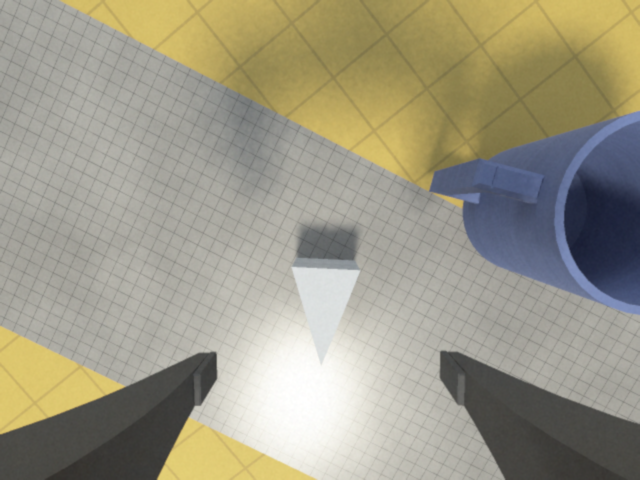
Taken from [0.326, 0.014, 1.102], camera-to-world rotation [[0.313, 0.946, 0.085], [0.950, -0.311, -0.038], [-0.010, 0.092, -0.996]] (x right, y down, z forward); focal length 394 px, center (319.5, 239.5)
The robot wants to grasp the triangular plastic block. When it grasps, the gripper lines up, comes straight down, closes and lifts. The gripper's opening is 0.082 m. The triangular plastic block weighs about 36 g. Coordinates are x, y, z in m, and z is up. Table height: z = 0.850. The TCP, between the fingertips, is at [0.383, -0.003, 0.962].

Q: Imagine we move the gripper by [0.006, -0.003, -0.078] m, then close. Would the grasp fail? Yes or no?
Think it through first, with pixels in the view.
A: Open fingertips: [252, 320] and [396, 319]
Their height above the table: 0.034 m
Way in: clear.
The fingers overlap it by 0.004 m from their tips.
Width at the pads: 0.020 m
Once gripped, the pads press on it about 20° from head-on.
Weight: about 36 g
Center of mass: [324, 294], 0.011 m horizontally from the middle of where it's gripped
The pads can hold that.
Answer: No

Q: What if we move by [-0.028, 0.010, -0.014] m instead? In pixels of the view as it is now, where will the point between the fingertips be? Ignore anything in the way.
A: [329, 277]

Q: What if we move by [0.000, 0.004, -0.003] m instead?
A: [339, 358]

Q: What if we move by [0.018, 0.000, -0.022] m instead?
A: [340, 382]

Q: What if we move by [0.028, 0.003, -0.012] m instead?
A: [357, 414]
